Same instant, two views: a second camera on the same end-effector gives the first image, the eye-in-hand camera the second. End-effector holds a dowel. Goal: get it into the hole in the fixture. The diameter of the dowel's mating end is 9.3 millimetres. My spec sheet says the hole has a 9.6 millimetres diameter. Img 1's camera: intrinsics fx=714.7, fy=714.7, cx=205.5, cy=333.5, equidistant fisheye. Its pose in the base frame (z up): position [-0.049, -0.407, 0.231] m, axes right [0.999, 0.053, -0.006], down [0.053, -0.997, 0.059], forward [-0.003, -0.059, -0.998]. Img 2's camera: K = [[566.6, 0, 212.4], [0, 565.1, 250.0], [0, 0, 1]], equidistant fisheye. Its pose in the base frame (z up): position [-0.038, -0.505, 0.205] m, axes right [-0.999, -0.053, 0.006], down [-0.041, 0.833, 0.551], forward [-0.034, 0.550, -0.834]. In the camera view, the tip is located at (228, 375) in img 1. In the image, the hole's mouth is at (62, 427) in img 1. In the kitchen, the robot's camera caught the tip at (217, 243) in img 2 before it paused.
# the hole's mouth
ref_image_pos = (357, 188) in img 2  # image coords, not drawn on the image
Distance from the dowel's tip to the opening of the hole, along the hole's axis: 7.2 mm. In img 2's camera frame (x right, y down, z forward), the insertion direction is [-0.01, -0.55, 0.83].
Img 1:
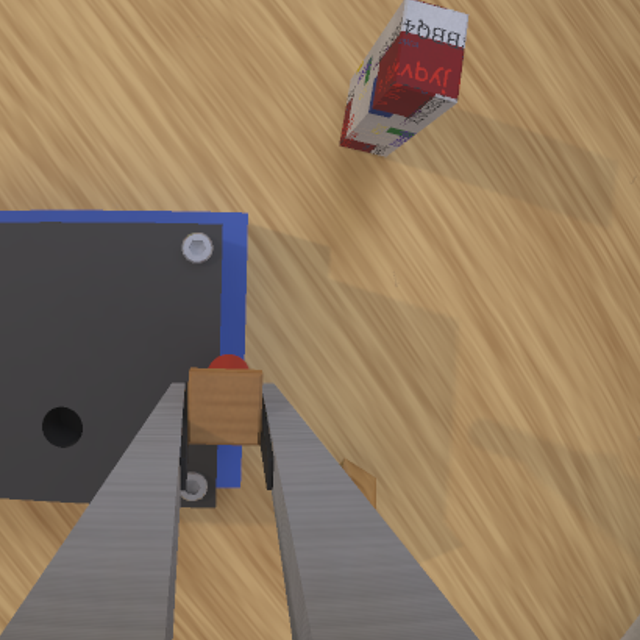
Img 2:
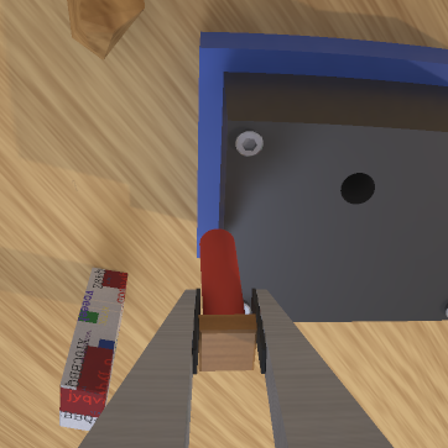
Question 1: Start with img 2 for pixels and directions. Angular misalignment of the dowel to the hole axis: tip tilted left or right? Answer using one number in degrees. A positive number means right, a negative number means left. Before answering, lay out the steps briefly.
Tip at (217, 243)
30 mm back along its center line: (224, 316)
If it were straight, that would be at (218, 317)
The difference has a component of 5.5 px right
At about 4.51 px/mm, that's 5.5 / 4.51 = 1.2 mm
Its back end leans asin(1.2 / 30) = 2° that way, so its tip points left
=> -2
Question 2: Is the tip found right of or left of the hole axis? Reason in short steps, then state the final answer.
Tip at (217, 243), hole at (357, 188)
Gap along the axis ≈ 7.2 mm
Pushed straight in, it lands at (216, 229)
Its miss has a component of 147.6 px left
Scale that way ≈ 3.71 px/mm
Offset = 147.6 / 3.71 = 39.8 mm
=> left
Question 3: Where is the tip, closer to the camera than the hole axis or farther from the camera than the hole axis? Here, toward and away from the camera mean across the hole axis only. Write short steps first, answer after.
Img 2: tip at (217, 243), hole at (357, 188)
Img 1: tip at (228, 375), hole at (62, 427)
Let g be the gap along the axis, d the offset away from img 2's camera, and s the offset to the right in img 2
s ≈ -39.8 mm
In img 2 it looks -3.2 mm out along the axis: 0.51 g + 0.83 d + 0.22 s = -3.2
In img 1 it looks 15.8 mm across the axis (down is positive): -0.89 d - 0.45 s = 15.8
Solving: g = 7.0 mm, d = 2.4 mm
=> farther
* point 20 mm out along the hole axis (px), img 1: (42, 445)
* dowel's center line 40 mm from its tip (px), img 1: (224, 407)
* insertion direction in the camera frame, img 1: [0.01, -0.06, 1.00]
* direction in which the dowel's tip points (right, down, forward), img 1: [0.05, -0.07, 1.00]
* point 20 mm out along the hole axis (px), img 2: (376, 227)
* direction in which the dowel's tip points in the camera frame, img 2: [-0.05, -0.54, 0.84]
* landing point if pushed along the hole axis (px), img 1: (227, 372)
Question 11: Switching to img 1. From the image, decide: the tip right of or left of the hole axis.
right
